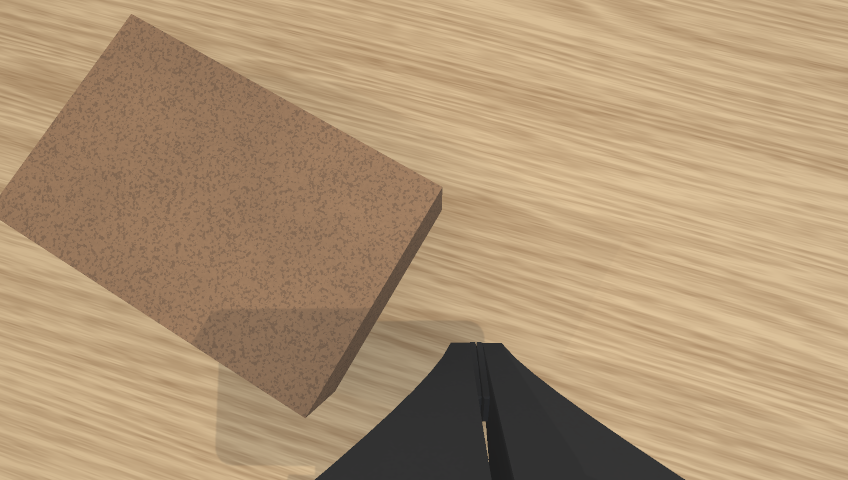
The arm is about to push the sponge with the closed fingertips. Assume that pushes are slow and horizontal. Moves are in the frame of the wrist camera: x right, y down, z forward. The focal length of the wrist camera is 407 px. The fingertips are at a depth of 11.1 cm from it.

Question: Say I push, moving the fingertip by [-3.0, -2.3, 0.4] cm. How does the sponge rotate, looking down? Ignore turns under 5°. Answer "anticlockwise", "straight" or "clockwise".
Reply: straight
